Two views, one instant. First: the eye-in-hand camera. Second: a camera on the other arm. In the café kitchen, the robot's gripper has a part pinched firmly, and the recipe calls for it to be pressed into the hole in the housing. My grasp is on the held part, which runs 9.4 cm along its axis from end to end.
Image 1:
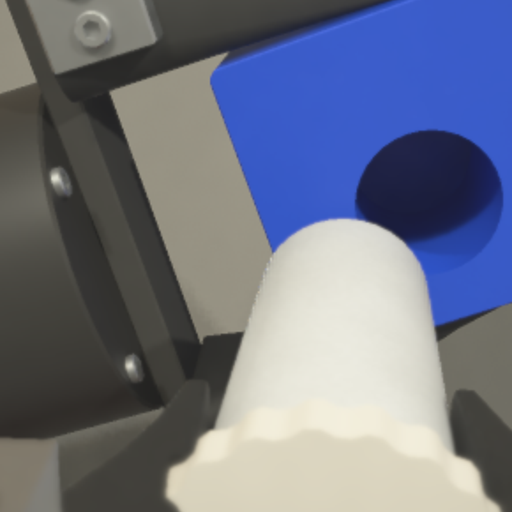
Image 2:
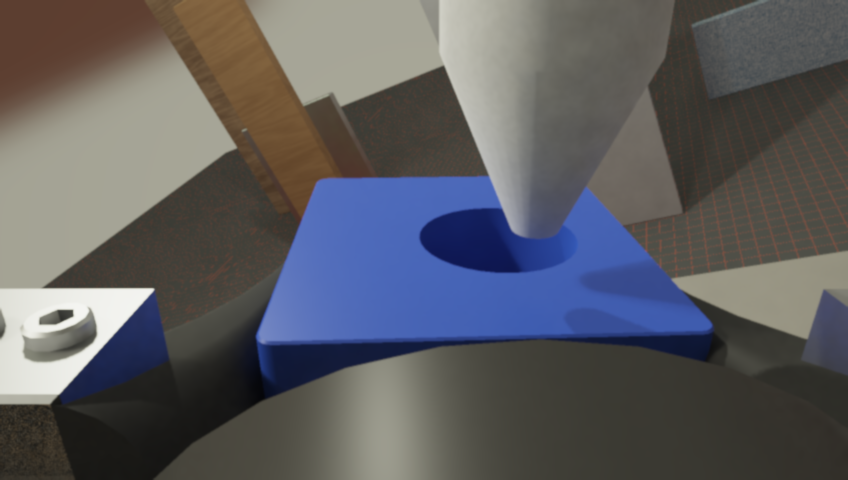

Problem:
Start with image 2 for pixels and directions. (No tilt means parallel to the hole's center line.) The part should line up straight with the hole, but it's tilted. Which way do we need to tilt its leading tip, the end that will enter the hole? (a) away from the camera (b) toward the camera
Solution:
b
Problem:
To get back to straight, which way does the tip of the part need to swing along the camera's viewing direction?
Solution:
Toward the camera
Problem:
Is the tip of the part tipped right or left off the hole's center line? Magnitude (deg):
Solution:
Right, 1°
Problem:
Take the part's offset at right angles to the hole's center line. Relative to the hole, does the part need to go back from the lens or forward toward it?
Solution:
Back from the lens, 14.8 mm.
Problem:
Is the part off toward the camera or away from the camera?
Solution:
toward the camera
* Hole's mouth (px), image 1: (428, 204)
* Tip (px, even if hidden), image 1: (346, 256)
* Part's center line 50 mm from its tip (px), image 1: (337, 378)
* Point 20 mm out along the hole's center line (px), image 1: (441, 237)
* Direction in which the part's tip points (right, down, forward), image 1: [0.06, -0.38, 0.92]
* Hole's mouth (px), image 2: (497, 236)
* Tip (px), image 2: (534, 228)
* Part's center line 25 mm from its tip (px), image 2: (550, 24)
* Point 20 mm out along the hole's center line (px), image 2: (504, 111)
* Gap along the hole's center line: 0.81 cm
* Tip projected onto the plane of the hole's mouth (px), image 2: (529, 283)
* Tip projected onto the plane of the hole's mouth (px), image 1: (345, 242)
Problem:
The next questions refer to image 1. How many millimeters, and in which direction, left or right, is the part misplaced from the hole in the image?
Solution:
15.3 mm, left
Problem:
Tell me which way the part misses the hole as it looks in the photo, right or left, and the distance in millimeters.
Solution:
Left, 15.3 millimeters
